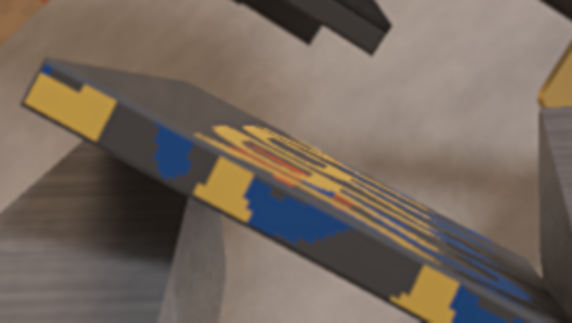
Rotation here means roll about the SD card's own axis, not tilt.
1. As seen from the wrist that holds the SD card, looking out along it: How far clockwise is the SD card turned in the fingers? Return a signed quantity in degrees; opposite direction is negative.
+29
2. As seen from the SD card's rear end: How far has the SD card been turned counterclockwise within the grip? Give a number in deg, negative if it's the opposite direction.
-29
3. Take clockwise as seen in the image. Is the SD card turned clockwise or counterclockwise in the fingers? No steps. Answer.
Clockwise
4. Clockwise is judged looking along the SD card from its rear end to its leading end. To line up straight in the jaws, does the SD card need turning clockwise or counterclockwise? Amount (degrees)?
Counterclockwise, 29°
